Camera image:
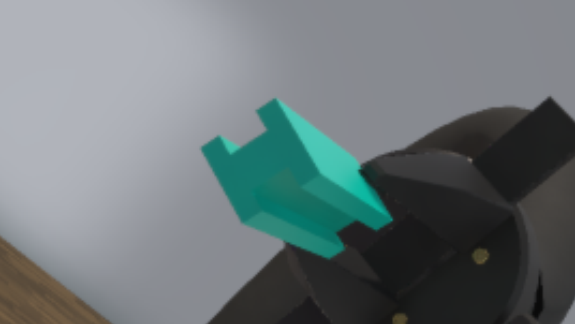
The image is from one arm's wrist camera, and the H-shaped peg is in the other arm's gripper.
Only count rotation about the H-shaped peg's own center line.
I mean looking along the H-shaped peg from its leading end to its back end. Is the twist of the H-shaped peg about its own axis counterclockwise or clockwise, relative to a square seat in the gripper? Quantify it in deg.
Clockwise, 8.9 degrees
